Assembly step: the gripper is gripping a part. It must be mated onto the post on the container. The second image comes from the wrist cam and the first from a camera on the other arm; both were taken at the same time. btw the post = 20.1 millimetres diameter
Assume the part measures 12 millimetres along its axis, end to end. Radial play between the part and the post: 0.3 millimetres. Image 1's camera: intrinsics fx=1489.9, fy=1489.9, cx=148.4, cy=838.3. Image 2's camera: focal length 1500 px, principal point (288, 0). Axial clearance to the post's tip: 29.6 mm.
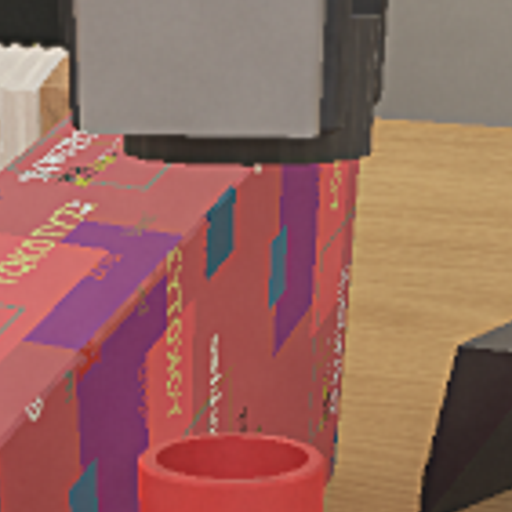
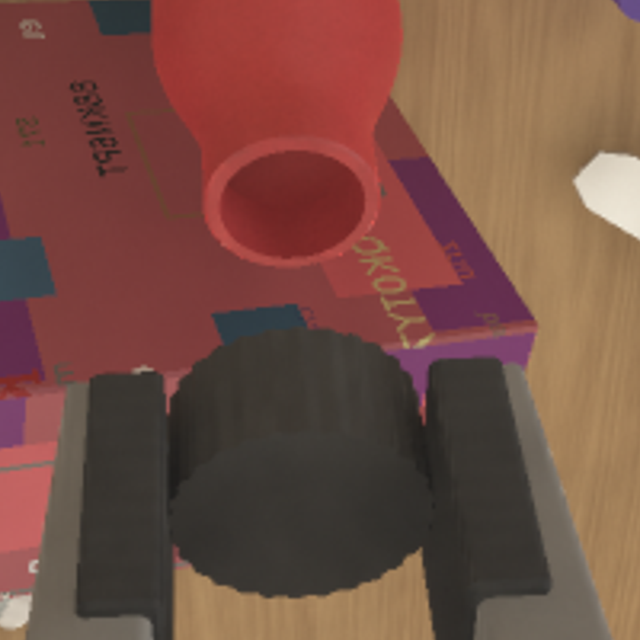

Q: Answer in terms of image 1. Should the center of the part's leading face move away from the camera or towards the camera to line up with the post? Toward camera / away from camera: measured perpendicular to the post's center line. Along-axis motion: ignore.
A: towards

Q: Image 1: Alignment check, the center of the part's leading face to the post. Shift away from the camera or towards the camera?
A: towards

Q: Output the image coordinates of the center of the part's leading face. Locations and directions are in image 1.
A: (247, 152)

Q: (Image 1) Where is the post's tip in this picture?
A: (231, 456)

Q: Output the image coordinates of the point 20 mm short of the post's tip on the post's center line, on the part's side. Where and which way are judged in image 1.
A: (235, 258)

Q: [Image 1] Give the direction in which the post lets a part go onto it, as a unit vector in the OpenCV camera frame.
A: [0.01, 0.87, 0.50]

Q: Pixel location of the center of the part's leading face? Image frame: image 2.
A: (293, 414)

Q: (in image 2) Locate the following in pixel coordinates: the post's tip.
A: (292, 205)

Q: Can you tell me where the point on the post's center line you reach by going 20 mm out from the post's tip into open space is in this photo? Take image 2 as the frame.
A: (304, 342)

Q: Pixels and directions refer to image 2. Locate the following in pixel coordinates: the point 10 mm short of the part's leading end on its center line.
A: (300, 502)

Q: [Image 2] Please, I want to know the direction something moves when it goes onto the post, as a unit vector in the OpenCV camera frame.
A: [-0.06, -0.58, 0.81]

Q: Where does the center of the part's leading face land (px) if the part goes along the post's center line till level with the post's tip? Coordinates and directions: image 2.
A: (277, 202)

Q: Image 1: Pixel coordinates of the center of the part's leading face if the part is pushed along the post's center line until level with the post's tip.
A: (241, 452)

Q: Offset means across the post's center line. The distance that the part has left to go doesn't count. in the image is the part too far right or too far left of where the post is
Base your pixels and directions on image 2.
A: too far left

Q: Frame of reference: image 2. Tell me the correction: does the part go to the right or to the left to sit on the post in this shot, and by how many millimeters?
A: To the right, 1.7 millimeters

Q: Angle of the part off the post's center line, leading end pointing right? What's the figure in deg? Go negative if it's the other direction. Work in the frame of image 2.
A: 0
